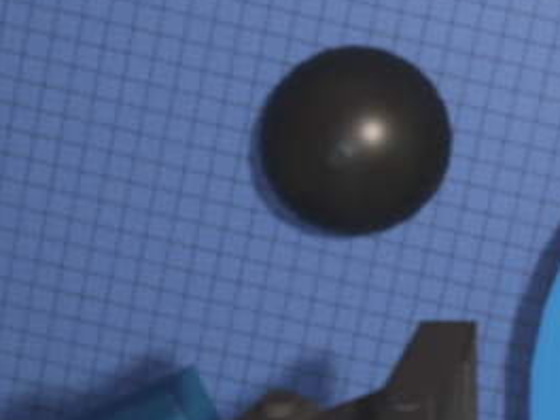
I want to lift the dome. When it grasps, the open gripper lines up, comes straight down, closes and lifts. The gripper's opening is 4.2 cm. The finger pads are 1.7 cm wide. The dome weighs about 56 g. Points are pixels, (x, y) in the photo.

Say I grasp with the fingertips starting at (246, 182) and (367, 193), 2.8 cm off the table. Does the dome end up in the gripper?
No.
